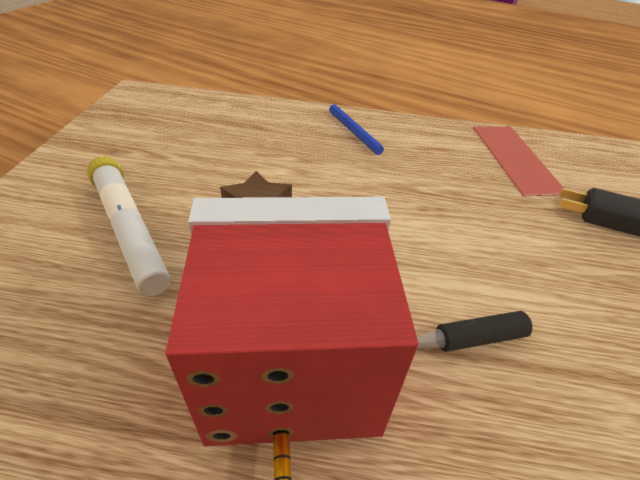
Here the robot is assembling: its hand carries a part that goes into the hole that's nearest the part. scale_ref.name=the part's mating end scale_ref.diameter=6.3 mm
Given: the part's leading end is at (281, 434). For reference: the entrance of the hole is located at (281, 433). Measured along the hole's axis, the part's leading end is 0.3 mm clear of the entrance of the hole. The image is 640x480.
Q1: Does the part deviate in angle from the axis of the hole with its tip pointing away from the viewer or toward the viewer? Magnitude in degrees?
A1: away, 4.0°
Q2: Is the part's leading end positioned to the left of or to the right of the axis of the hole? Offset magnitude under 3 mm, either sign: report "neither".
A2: neither
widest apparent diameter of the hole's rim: 17 px
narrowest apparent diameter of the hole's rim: 7 px
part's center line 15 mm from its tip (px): (282, 475)
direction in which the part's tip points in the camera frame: [-0.11, -0.65, 0.76]
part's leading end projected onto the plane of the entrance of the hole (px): (281, 433)
